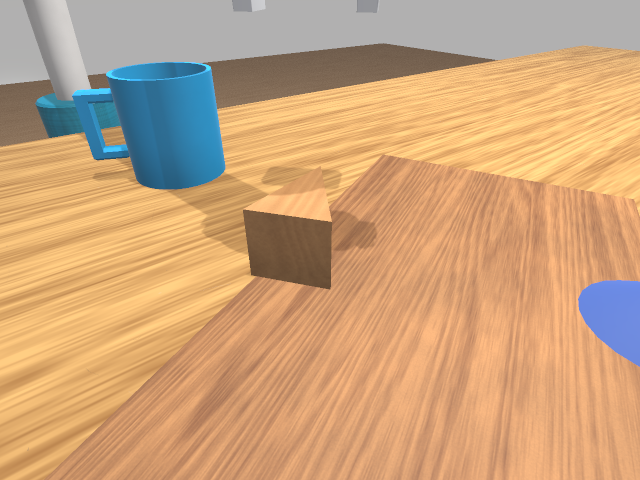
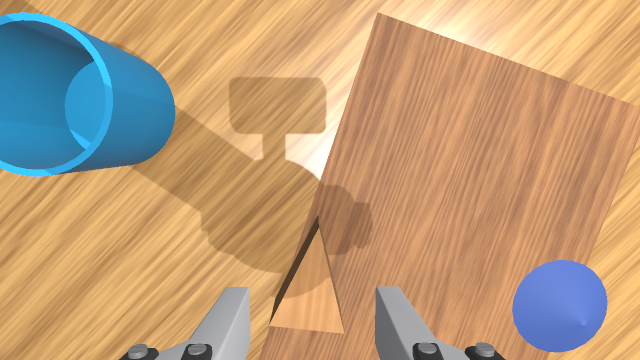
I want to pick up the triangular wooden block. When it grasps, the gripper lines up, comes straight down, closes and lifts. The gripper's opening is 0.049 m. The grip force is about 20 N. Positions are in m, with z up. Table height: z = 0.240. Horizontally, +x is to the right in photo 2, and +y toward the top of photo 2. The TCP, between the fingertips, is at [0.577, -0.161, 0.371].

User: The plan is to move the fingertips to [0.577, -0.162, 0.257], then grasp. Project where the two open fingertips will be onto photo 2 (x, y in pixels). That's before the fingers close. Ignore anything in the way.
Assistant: [277, 242] and [348, 242]

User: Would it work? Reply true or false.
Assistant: true
